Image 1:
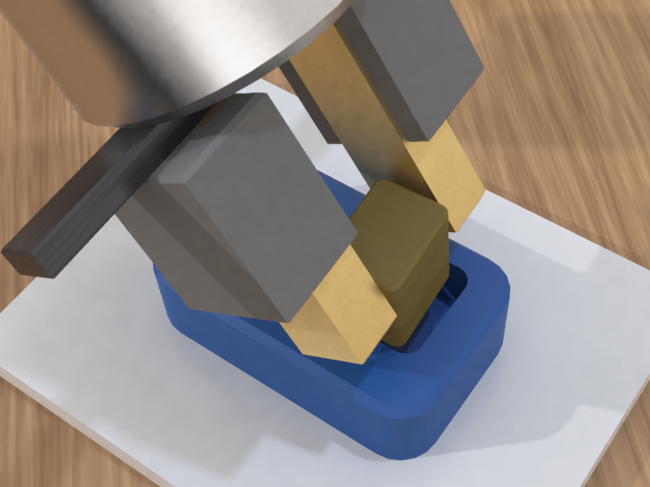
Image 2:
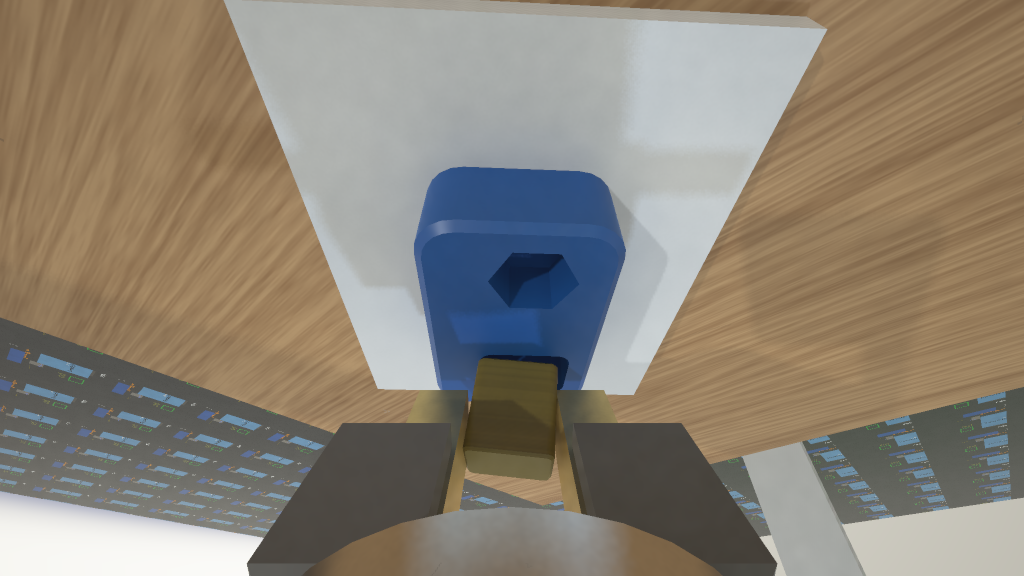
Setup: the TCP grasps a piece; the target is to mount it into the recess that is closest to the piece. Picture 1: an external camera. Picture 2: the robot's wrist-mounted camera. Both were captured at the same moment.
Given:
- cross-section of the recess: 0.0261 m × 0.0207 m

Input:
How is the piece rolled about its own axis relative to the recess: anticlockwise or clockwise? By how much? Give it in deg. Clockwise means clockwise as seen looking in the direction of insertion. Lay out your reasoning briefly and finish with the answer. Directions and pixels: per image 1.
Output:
Across its leading end, its midline runs from (363, 278) to (424, 309)
Matched to the recess, that would run from (363, 277) to (423, 310)
So it's rolled about 2° anticlockwise
Answer: 2° anticlockwise
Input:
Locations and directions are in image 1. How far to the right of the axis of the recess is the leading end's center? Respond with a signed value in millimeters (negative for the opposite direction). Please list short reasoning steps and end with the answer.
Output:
Leading end at (393, 293), recess at (403, 295)
Gap along the axis ≈ 1.2 mm
Pushed straight in, it lands at (393, 296)
Its miss has a component of 10.4 px to the left
Scale that way ≈ 4.51 px/mm
Offset = 10.4 / 4.51 = 2.3 mm
Answer: -2.3
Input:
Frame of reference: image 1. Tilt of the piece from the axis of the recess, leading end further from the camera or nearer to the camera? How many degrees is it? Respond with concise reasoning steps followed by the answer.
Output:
Leading end at (393, 293)
20 mm back along its center line: (388, 248)
If it were straight, that would be at (393, 240)
The difference has a component of 6.8 px nearer to the camera
At about 3.94 px/mm, that's 6.8 / 3.94 = 1.7 mm
Its rear end leans asin(1.7 / 20) = 5° that way, so its leading end points further from the camera
Answer: 5° further
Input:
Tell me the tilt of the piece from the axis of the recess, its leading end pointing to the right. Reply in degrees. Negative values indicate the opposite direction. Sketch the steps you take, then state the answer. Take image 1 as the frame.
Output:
Leading end at (393, 293)
20 mm back along its center line: (388, 248)
If it were straight, that would be at (393, 240)
The difference has a component of 4.7 px to the left
At about 4.85 px/mm, that's 4.7 / 4.85 = 1.0 mm
Its rear end leans asin(1.0 / 20) = 3° that way, so its leading end points to the right
Answer: 3
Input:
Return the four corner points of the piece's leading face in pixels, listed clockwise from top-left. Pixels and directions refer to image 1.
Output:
(387, 242), (448, 272), (399, 347), (337, 315)
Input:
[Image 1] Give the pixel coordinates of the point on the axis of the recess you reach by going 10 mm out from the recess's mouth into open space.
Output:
(404, 269)
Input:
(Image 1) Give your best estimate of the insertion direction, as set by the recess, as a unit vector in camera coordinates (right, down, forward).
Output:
[0.05, 0.58, 0.81]
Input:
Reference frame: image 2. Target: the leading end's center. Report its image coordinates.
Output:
(517, 375)
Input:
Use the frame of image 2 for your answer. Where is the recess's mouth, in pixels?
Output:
(523, 374)
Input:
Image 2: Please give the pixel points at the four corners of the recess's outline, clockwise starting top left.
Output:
(479, 354), (570, 356), (561, 392), (480, 390)
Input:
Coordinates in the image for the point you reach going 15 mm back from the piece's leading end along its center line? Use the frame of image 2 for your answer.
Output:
(512, 423)
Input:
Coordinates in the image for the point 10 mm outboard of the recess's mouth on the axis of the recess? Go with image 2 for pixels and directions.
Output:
(523, 405)
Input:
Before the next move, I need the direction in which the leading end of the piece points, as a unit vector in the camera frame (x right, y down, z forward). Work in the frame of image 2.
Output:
[0.10, -0.73, 0.67]
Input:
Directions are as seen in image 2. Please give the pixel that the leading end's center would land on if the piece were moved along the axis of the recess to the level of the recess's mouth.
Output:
(517, 371)
